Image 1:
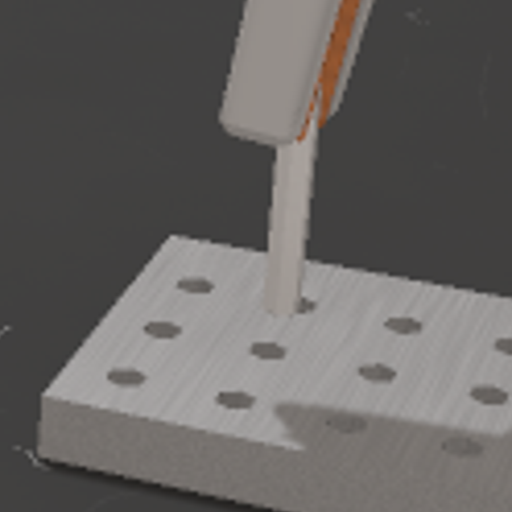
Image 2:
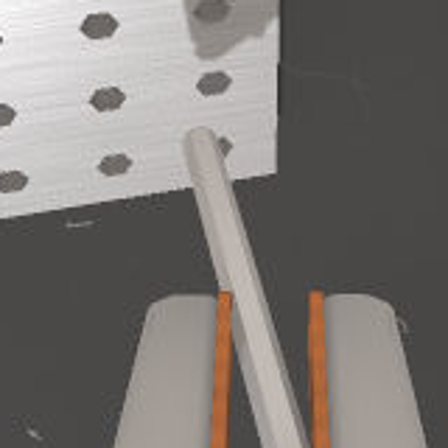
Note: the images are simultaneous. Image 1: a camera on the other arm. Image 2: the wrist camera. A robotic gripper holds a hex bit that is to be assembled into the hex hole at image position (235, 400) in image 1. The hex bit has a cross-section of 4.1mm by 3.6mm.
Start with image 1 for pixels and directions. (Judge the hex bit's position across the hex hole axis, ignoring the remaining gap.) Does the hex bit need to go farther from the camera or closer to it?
Closer to the camera, by 3 mm.

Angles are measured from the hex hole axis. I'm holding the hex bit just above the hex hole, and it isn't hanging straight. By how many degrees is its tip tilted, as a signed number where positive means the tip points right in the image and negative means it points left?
3°

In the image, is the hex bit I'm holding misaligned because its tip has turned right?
Yes

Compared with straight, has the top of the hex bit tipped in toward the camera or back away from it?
It has tipped 4 degrees in toward the camera.

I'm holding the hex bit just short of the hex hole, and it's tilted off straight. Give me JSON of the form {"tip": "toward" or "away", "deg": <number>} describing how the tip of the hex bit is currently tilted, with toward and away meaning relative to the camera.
{"tip": "away", "deg": 4}

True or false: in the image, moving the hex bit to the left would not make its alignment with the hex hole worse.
True
